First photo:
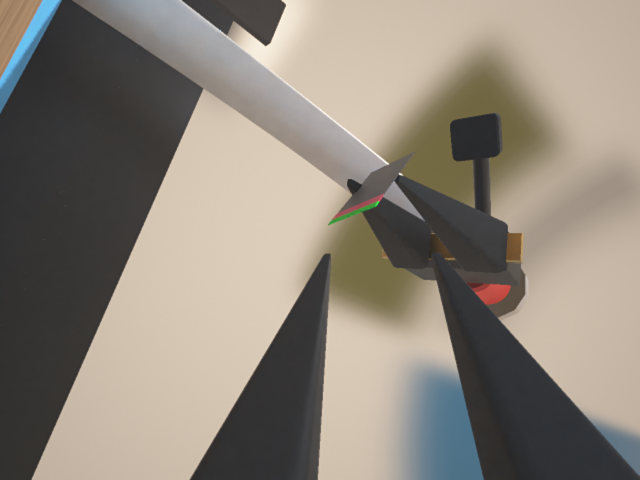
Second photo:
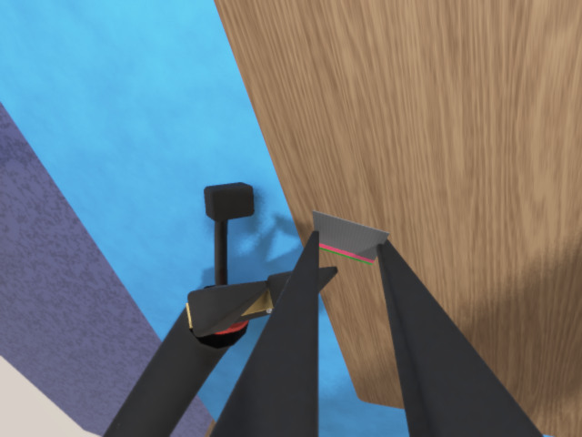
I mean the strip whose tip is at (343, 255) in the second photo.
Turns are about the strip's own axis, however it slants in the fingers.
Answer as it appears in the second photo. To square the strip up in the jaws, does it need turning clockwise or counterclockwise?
Counterclockwise
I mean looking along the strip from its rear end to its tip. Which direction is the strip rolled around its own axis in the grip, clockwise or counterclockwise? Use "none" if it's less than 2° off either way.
Clockwise
